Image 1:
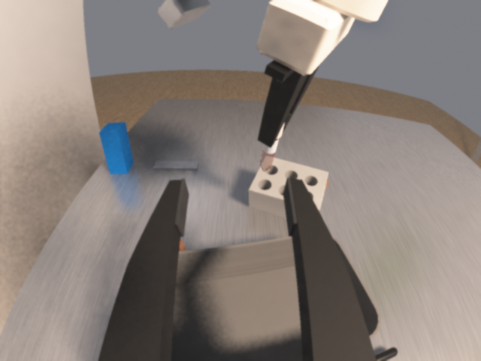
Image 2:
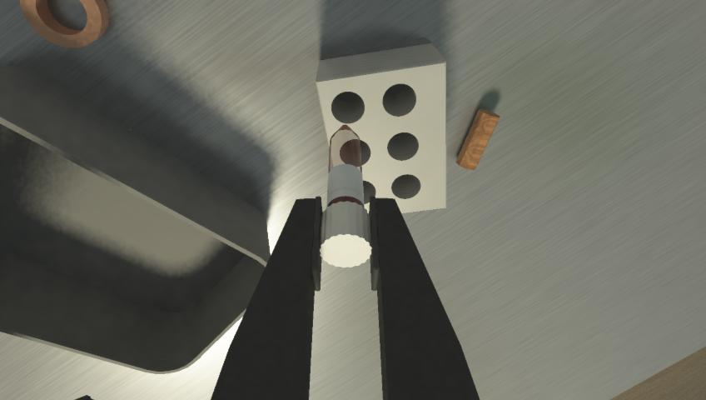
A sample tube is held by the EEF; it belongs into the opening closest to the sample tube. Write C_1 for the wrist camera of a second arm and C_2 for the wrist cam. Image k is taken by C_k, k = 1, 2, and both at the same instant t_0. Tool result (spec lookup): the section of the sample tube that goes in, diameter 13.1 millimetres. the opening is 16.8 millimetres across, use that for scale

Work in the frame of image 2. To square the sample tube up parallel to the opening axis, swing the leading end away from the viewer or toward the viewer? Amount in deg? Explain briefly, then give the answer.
If it were straight, the sample tube would be seen about 24° from end-on
It's seen about 32° from end-on
Its back end leans 32 - 24 = 8° away from the viewer, so its leading end points toward the viewer
So: away, 8 degrees
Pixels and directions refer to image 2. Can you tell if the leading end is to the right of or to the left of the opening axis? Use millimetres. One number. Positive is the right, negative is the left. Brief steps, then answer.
Leading end at [344, 127], opening at [347, 108]
Gap along the axis ≈ 25.1 mm
Pushed straight in, it lands at [344, 106]
Its miss has a component of 3.1 px to the left
Scale that way ≈ 2.0 px/mm
Offset = 3.1 / 2.0 = 1.6 mm
So: -1.6
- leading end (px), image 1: [264, 170]
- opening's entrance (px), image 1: [264, 184]
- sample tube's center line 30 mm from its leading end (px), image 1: [268, 152]
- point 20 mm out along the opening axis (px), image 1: [265, 173]
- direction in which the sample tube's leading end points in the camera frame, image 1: [-0.08, 0.60, 0.80]
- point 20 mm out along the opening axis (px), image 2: [348, 124]
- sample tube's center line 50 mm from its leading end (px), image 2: [345, 205]
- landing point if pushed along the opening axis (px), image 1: [263, 185]
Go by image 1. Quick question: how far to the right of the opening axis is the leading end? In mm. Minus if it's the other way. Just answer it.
-1.3
